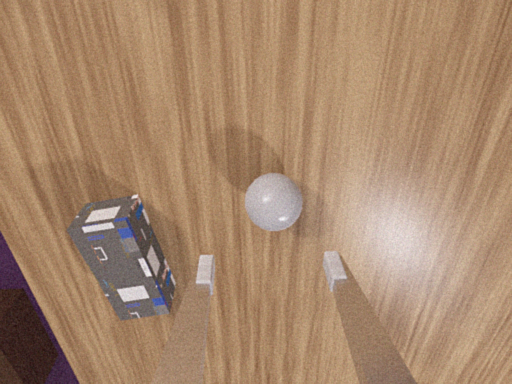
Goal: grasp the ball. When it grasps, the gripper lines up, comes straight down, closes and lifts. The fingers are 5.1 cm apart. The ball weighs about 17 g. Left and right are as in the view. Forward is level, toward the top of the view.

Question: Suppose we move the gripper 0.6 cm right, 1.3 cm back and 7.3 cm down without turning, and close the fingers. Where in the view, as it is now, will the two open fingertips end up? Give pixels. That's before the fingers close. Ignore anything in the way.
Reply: (231, 199) and (307, 197)

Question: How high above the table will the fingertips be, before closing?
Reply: 1.2 cm

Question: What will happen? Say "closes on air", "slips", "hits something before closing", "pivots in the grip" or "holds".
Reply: holds
